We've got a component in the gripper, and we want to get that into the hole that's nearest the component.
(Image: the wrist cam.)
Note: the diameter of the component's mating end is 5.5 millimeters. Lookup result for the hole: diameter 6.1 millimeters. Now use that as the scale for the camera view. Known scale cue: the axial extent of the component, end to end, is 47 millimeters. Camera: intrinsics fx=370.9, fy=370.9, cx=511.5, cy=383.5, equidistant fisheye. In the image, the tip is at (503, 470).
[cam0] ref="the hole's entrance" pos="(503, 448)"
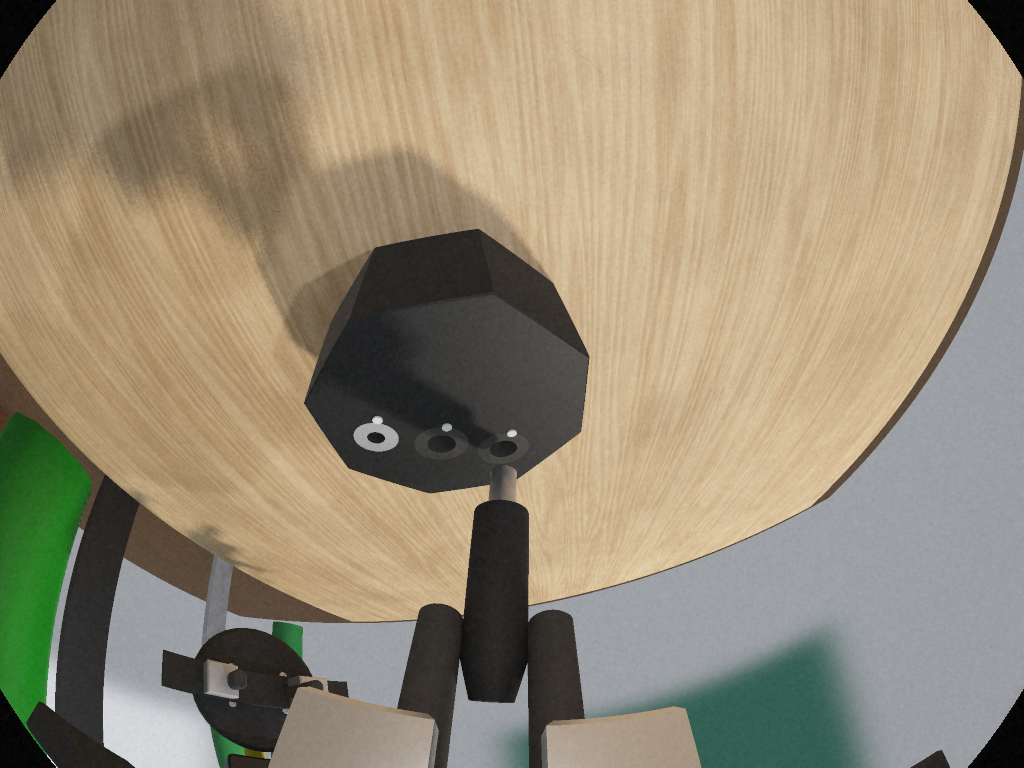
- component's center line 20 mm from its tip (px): (499, 555)
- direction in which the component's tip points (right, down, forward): [0.03, -0.63, 0.78]
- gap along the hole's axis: 0.0052 m
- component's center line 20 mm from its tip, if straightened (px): (520, 558)
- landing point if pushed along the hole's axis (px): (500, 450)

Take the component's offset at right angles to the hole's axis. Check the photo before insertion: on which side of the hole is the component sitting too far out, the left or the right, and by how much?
The left, 0.7 mm

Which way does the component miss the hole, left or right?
left

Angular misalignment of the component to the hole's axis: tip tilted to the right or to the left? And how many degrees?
10 degrees right

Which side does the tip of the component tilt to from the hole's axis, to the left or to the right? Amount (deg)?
10 degrees right

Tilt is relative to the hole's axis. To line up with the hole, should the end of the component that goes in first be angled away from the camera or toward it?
toward

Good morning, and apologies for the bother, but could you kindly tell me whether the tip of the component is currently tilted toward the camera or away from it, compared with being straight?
Away
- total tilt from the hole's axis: 12 degrees
